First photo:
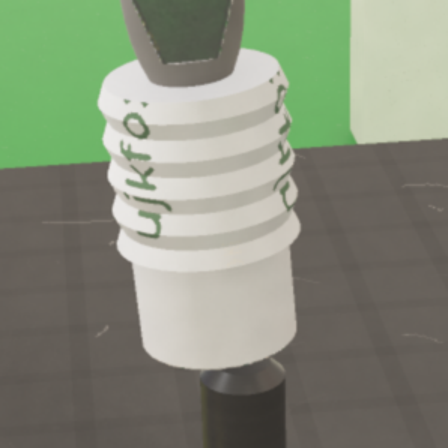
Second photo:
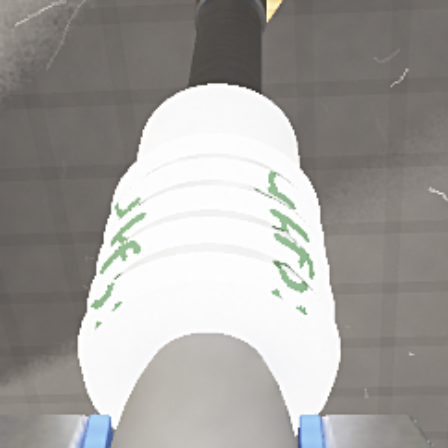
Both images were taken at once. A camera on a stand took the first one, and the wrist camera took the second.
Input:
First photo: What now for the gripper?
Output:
Swing the held attachment's rear end 4° right, pivoting on its leading end. Move the held attachment 0.30 cm right. Then push it straight on.
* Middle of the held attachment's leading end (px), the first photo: (219, 335)
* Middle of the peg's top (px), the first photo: (242, 361)
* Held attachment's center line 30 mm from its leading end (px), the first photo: (197, 127)
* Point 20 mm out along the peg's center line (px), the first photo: (238, 228)
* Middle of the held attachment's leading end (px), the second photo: (219, 152)
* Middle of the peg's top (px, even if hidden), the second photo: (220, 151)
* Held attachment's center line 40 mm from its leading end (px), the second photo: (207, 403)
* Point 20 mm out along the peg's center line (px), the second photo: (212, 252)
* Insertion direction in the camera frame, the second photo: [0.02, -0.49, 0.87]
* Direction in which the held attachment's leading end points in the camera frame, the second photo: [0.00, -0.43, 0.90]
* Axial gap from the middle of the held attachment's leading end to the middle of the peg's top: 0.42 cm
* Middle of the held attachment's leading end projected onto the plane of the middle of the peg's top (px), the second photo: (220, 134)
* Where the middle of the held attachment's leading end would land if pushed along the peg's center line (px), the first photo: (220, 362)
